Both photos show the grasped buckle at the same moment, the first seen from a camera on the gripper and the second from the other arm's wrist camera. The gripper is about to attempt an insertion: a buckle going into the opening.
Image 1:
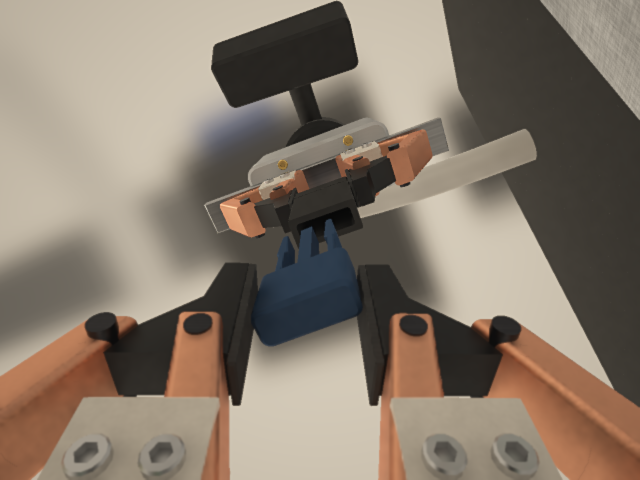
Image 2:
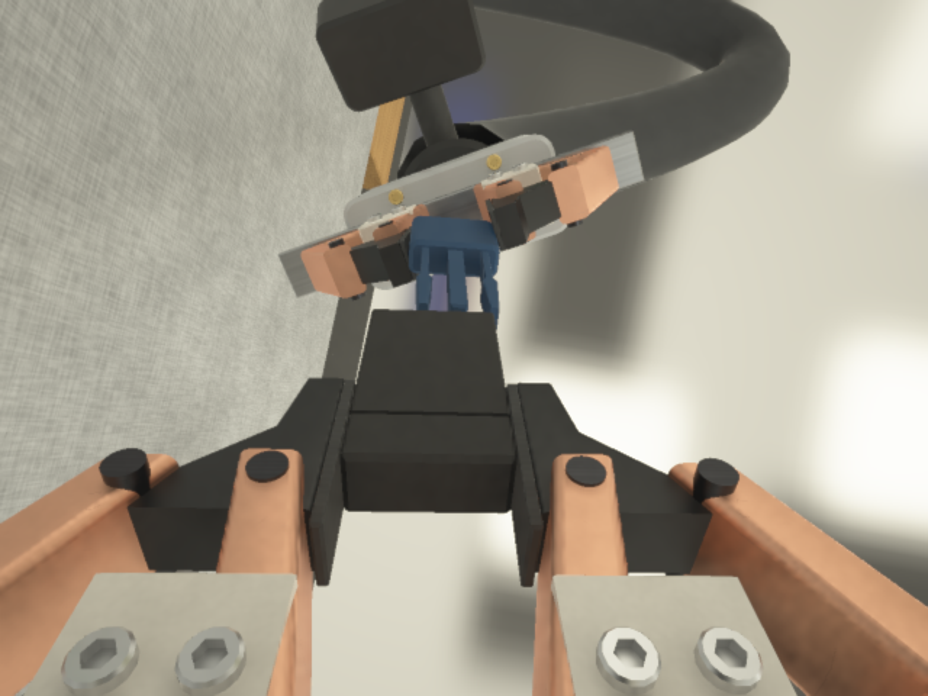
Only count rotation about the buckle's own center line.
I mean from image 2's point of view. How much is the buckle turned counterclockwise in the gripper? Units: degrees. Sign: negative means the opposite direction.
-24
